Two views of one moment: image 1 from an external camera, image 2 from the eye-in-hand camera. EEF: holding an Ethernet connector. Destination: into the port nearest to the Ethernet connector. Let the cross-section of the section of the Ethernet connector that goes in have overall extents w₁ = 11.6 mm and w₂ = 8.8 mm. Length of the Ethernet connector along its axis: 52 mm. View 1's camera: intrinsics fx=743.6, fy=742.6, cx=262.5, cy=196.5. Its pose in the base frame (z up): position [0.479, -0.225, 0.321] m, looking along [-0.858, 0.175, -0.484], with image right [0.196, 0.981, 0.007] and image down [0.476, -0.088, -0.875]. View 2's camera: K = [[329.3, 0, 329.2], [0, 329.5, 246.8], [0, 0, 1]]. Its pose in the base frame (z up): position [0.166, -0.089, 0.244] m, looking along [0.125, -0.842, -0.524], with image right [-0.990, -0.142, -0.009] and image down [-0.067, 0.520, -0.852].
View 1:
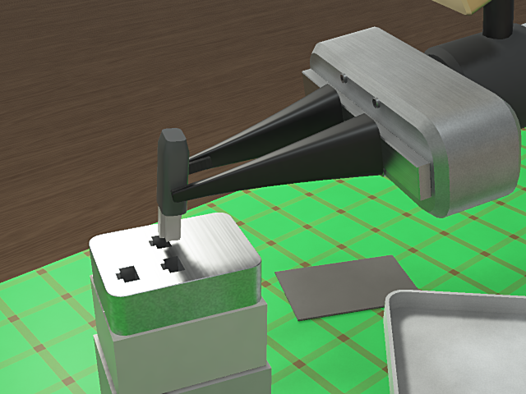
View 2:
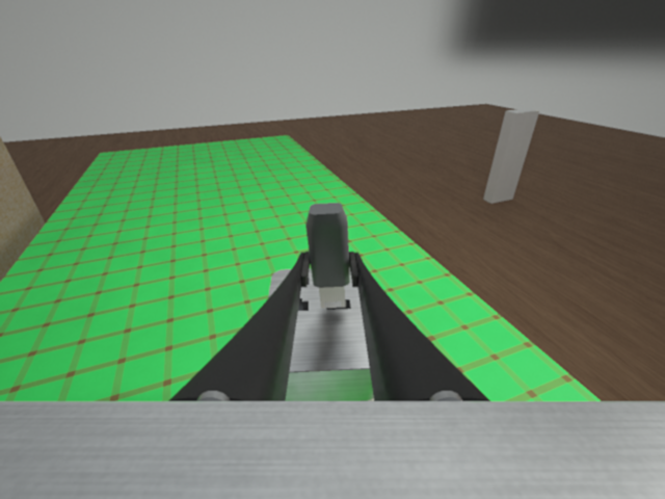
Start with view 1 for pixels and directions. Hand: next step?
Swing the Ethernet connector's top 4 degrees left and 2 degrees away from the camera, pivoting on its tip. Roll it 3 degrees counterclockwise, as seen from its top. Move the Ethernet connector 4 mm left and 2 mm away from the camera. Then guide it straight in.
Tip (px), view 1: (170, 234)
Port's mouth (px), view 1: (161, 241)
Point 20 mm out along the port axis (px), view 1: (158, 204)
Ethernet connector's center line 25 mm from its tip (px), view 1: (172, 187)
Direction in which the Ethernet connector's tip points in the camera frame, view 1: [-0.09, 0.86, 0.51]
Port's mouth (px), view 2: (338, 304)
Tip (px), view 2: (333, 302)
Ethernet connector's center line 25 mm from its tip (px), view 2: (329, 261)
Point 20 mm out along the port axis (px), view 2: (338, 271)
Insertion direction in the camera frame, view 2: [0.01, 0.85, 0.52]
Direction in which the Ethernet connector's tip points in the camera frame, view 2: [0.06, 0.81, 0.58]
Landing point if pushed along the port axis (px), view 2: (333, 310)
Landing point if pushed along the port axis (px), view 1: (171, 242)
